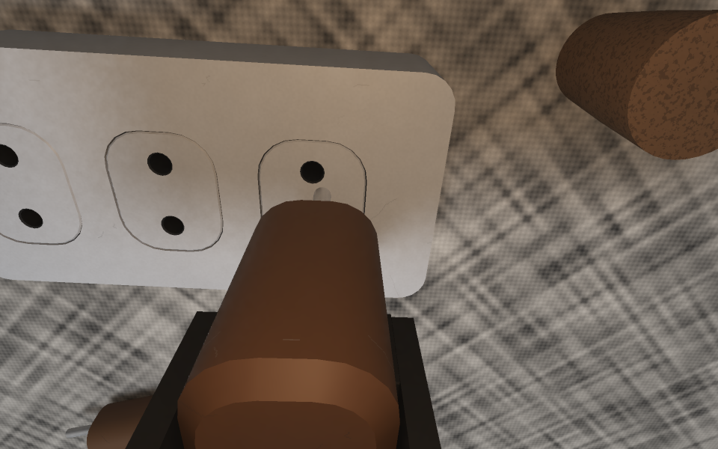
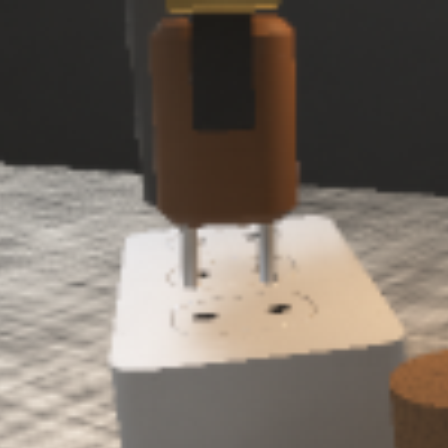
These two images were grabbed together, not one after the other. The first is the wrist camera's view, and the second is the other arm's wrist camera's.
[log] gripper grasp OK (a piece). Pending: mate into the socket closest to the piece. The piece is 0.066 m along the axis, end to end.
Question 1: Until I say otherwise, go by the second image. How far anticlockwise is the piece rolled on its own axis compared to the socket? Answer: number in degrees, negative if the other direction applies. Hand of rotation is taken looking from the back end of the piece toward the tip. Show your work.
Across its tip, its midline runs from (183, 287) to (276, 282)
Matched to the socket, that would run from (183, 287) to (276, 282)
So it's rolled about 0°
Answer: 0
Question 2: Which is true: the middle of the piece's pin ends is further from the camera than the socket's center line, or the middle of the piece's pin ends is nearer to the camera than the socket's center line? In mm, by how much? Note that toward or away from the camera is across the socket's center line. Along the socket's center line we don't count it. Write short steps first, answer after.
The second image: tip at (229, 285), socket at (241, 312)
The first image: tip at (322, 227), socket at (312, 203)
Let g be the gap along the axis, d the offset away from the second image's camera, and s the offset to the right in the second image
s ≈ -2.4 mm
In the second image it looks 7.1 mm out along the axis: 0.95 g + 0.3 d = 7.1
In the first image it looks 3.9 mm across the axis (right is positive): -0.99 d - 0.17 s = 3.9
Solving: g = 8.6 mm, d = -3.5 mm
Answer: Nearer, 3.5 mm
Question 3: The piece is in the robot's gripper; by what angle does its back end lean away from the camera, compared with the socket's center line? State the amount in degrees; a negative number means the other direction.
-1
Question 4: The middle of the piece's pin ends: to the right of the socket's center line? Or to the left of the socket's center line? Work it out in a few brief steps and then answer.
Tip at (229, 285), socket at (241, 312)
Gap along the axis ≈ 8.5 mm
Pushed straight in, it lands at (233, 317)
Its miss has a component of 9.3 px to the left
Scale that way ≈ 3.97 px/mm
Offset = 9.3 / 3.97 = 2.3 mm
Answer: Left
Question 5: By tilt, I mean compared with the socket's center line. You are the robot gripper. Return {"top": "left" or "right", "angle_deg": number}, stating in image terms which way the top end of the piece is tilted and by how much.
{"top": "right", "angle_deg": 3}
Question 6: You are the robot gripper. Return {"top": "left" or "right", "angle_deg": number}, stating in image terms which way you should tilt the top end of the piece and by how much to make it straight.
{"top": "left", "angle_deg": 3}
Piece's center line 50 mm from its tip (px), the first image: (301, 377)
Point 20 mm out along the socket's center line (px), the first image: (303, 242)
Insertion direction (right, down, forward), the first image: [0.01, -0.50, 0.86]
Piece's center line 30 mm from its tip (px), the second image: (225, 166)
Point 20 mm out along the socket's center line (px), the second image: (234, 236)
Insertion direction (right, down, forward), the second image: [0.08, 0.97, 0.22]
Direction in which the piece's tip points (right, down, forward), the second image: [0.03, 0.97, 0.24]
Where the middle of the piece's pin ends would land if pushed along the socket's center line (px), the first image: (324, 212)
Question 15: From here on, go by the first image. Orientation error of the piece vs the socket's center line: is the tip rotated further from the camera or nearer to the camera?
Further
